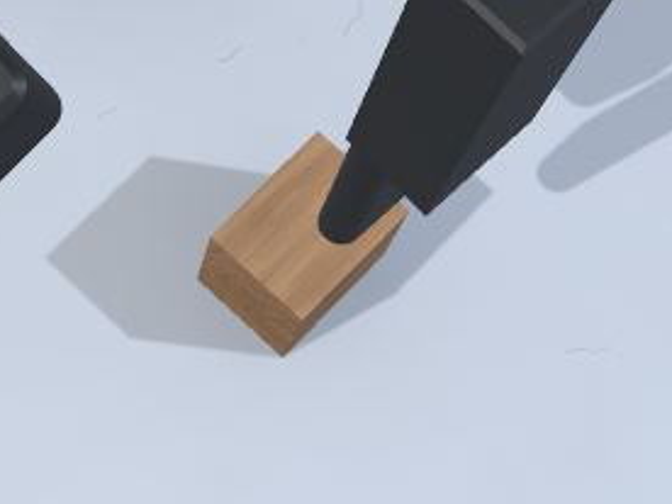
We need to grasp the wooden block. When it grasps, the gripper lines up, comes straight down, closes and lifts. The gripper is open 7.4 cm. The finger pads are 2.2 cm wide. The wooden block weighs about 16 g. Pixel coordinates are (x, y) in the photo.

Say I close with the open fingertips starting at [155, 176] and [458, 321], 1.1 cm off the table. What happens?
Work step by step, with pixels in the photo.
Way in: clear.
The fingers overlap it by 1.8 cm from their tips.
Width at the pads: 3.1 cm
Once gripped, the pads press on it head-on.
Weight: about 16 g
Center of mass: [300, 245], 0.2 cm horizontally from the middle of where it's gripped
The pads can hold that.
Answer: It's held firmly, and lifts cleanly.
